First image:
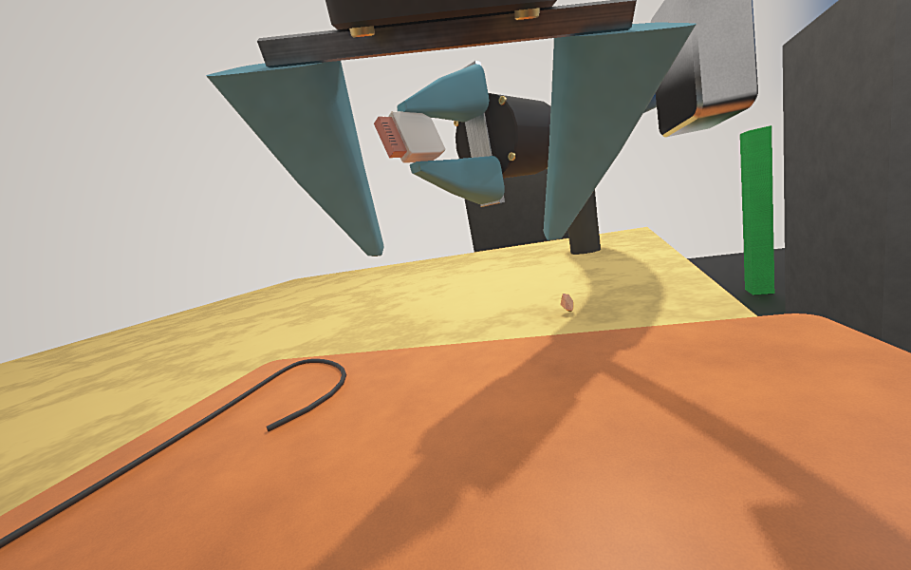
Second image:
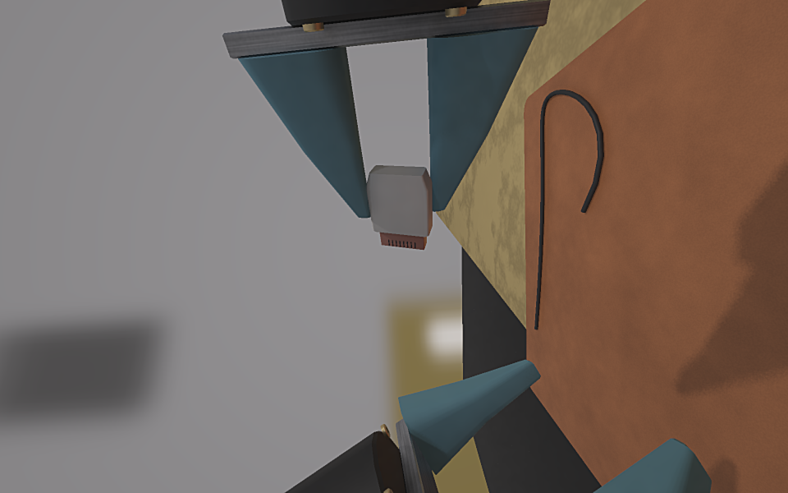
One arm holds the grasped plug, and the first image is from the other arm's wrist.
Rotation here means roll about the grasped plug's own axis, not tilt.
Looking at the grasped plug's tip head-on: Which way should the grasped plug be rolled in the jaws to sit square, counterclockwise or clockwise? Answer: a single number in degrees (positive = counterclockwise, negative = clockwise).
-18
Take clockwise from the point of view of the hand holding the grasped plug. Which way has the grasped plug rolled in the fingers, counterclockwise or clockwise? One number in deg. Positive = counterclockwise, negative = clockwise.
-18
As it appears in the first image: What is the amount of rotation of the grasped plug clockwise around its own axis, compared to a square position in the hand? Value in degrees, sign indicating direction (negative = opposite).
-18
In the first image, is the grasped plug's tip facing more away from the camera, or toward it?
Toward
